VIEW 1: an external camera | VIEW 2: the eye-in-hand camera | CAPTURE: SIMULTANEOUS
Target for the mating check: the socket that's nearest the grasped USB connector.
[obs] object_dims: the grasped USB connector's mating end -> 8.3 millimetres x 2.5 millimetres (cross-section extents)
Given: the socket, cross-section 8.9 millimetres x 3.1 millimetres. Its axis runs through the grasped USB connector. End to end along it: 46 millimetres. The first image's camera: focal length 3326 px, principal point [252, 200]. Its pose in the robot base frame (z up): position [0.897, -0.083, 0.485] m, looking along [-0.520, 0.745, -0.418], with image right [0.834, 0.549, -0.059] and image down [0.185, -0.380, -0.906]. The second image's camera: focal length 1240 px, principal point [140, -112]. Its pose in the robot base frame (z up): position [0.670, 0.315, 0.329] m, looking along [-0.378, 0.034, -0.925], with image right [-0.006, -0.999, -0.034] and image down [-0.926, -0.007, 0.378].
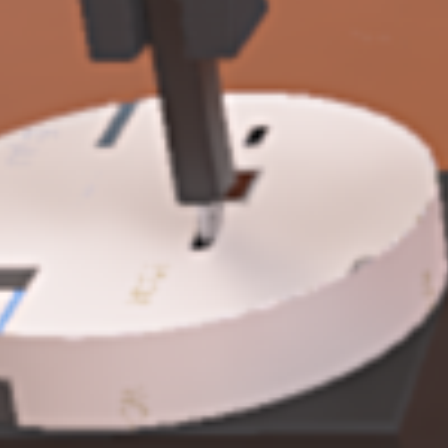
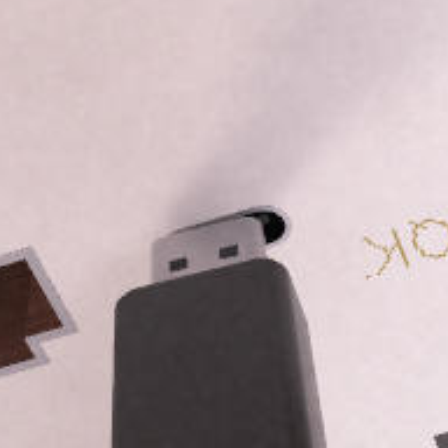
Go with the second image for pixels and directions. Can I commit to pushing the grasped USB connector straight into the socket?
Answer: No. Turn the grasped USB connector 3 degrees anticlockwise, as seen from its tail end. Shift the grasped USB connector 0.14 cm to the right and 0.11 cm further from the camera. Then guide it straight in.

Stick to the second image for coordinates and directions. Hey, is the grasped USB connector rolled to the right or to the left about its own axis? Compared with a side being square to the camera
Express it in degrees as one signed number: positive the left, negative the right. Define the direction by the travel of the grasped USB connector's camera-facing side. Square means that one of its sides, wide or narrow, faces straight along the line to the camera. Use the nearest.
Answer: 14
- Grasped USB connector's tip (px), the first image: [213, 230]
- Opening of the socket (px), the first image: [203, 238]
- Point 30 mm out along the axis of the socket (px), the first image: [177, 67]
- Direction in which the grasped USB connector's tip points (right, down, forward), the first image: [0.14, 0.91, 0.40]
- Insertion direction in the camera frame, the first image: [0.13, 0.91, 0.40]
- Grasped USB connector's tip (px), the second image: [206, 237]
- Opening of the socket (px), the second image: [226, 238]
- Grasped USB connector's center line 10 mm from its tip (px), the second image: [213, 346]
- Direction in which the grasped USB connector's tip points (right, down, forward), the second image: [0.00, -0.45, 0.89]
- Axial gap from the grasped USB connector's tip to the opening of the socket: 0.10 cm
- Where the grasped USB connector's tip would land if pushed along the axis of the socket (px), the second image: [206, 227]
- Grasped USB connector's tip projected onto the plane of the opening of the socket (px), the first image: [213, 235]
